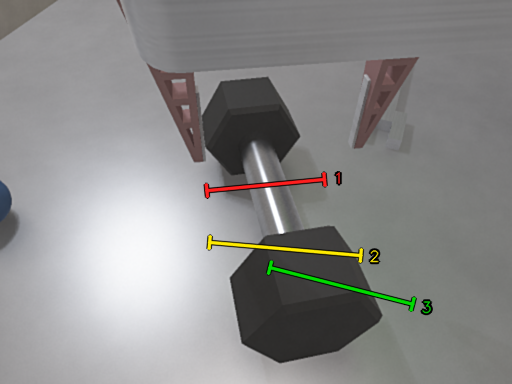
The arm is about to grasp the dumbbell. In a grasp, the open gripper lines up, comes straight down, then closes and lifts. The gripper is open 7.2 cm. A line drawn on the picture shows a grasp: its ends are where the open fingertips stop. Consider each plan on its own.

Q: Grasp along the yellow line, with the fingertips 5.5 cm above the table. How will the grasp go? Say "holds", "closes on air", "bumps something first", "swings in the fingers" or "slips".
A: slips

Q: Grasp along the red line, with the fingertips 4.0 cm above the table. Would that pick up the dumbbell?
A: No
